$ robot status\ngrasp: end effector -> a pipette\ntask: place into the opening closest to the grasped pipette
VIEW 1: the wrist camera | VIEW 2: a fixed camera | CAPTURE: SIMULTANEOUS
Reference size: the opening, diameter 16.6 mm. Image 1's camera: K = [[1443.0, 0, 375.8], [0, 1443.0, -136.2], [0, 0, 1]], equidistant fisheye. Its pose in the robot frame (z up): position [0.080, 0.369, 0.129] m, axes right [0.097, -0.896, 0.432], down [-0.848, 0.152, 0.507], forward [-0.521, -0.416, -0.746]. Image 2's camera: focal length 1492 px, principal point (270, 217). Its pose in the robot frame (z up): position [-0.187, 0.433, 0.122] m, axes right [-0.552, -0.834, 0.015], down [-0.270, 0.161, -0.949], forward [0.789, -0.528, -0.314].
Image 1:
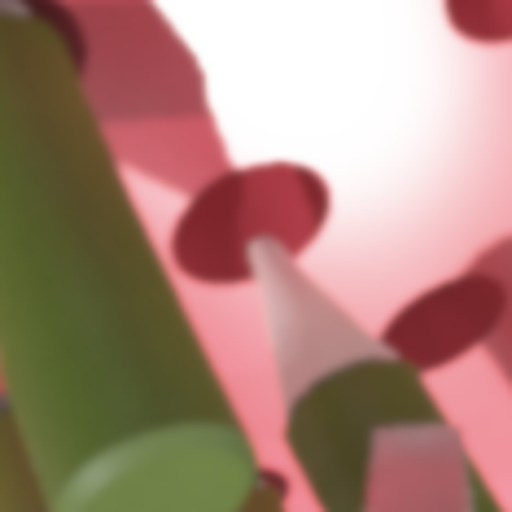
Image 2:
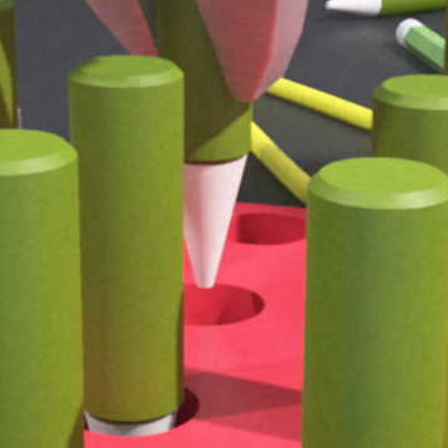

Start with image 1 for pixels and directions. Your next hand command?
It's lined up and straight, so push it straight in.
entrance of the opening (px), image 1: (252, 224)
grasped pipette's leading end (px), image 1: (261, 245)
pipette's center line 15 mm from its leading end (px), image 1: (327, 365)
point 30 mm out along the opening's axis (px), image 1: (393, 471)
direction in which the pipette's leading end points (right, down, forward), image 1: [-0.43, -0.51, 0.75]
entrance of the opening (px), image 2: (207, 303)
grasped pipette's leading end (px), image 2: (205, 284)
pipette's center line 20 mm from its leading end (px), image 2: (205, 149)
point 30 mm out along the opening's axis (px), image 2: (207, 98)
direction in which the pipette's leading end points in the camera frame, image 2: [-0.01, 0.95, 0.32]
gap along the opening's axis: 2.9 mm
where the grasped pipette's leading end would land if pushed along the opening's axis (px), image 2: (205, 303)
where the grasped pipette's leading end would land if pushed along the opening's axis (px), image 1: (250, 224)
